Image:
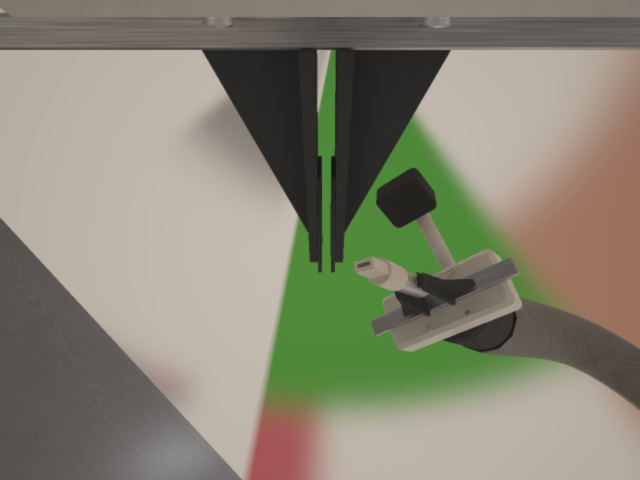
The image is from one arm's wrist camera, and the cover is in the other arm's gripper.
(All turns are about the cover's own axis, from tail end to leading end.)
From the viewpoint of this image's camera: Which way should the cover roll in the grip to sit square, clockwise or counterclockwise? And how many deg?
Counterclockwise, 13°
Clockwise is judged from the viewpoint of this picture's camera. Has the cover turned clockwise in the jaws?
Yes
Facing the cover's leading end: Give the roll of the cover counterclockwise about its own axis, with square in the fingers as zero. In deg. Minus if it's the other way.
-13
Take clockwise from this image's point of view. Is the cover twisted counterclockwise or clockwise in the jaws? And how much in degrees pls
Clockwise, 13°
